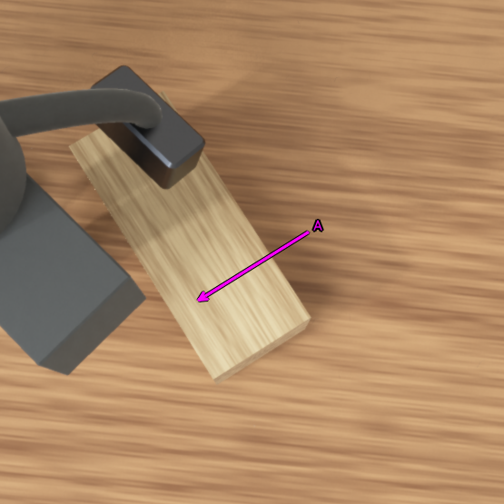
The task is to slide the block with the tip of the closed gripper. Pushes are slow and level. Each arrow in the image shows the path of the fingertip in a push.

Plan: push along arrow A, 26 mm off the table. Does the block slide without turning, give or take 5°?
No
